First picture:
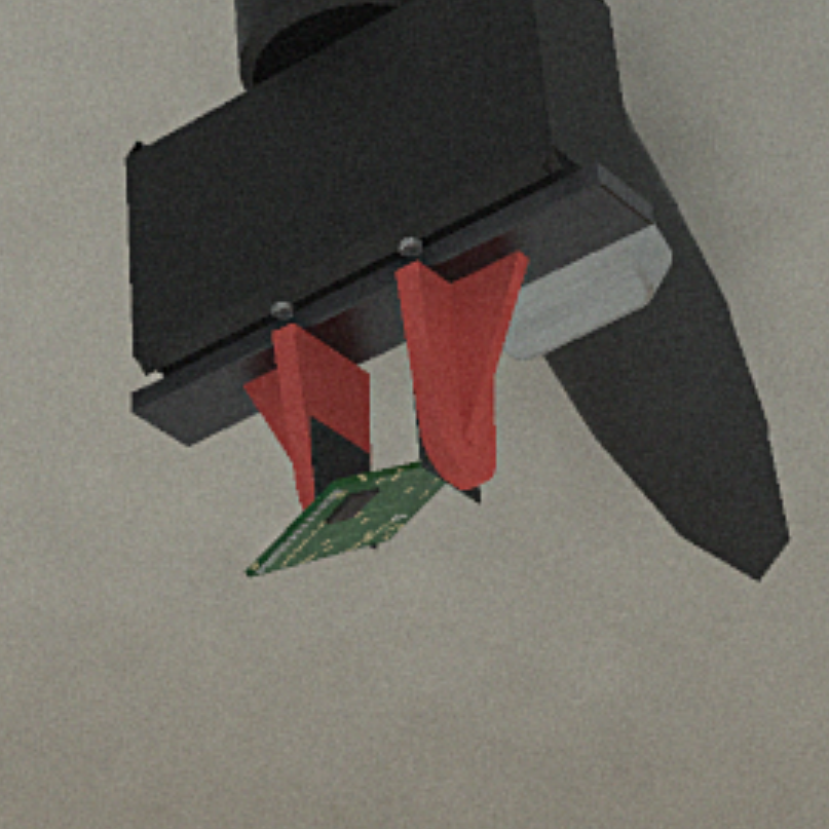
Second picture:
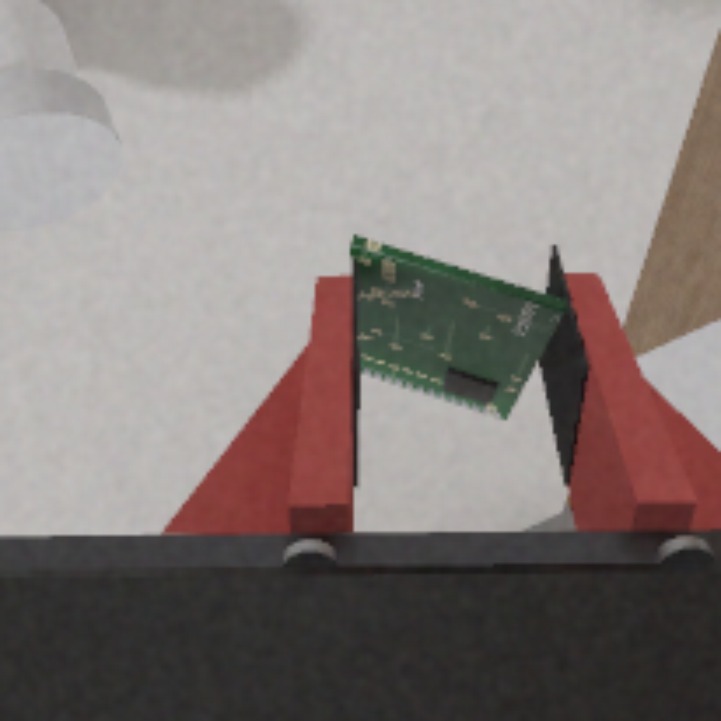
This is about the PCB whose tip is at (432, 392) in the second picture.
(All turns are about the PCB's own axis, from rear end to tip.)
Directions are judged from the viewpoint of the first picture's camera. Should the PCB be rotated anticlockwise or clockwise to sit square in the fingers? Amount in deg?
Clockwise, 19.1°
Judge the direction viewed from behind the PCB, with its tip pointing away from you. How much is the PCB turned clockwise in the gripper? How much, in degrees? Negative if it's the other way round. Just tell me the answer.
19.1
